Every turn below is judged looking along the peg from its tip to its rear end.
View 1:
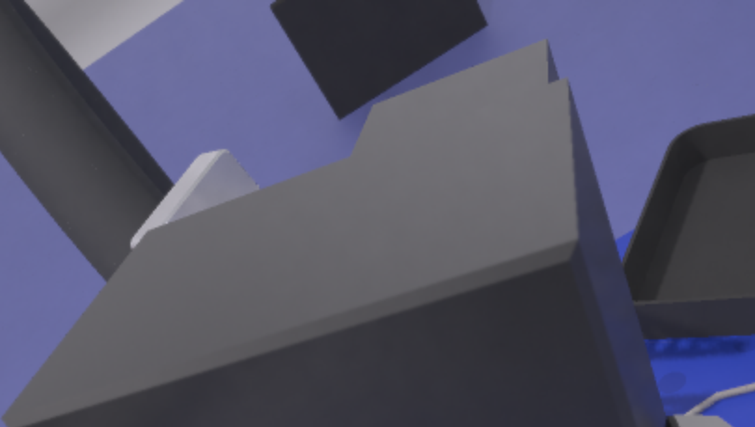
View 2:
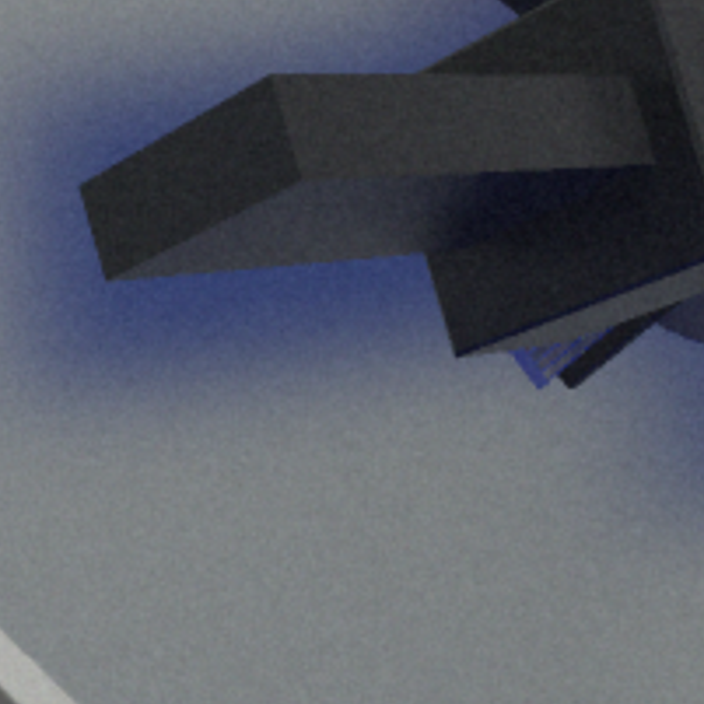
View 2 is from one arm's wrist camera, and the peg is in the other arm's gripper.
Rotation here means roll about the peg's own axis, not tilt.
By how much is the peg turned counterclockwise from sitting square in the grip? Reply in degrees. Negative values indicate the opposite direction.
-22
